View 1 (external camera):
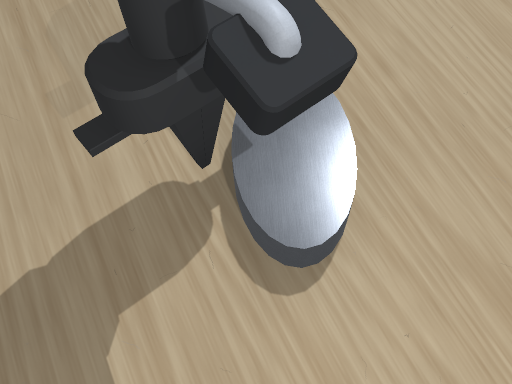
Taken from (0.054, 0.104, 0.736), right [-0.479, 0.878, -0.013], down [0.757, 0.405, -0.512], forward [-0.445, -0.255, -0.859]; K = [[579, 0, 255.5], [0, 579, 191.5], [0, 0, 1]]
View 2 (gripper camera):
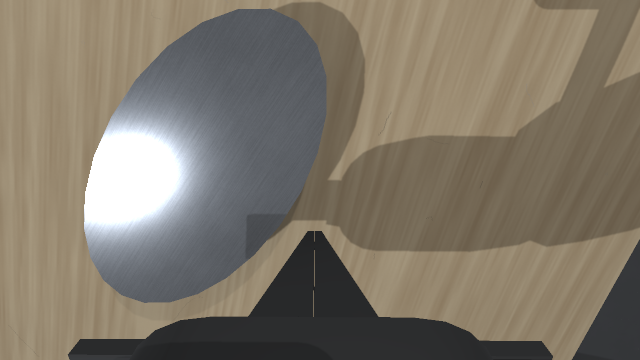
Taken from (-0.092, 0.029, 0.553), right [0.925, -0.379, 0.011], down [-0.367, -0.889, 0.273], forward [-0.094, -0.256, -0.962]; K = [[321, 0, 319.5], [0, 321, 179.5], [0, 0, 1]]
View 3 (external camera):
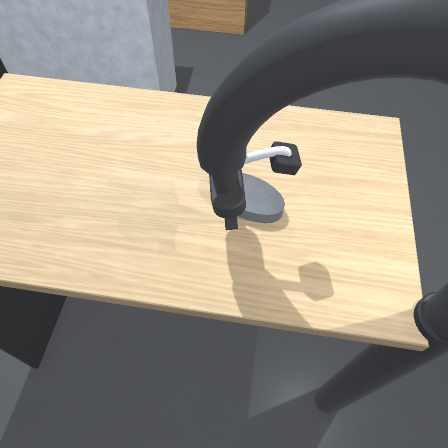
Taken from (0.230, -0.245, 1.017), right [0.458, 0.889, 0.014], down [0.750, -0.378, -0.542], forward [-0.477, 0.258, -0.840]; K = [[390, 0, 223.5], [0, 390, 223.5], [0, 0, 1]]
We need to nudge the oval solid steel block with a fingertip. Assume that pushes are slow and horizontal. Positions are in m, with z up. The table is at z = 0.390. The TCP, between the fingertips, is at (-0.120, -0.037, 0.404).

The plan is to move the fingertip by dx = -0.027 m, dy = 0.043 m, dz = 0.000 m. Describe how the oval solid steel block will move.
It slides along with almost no turn.
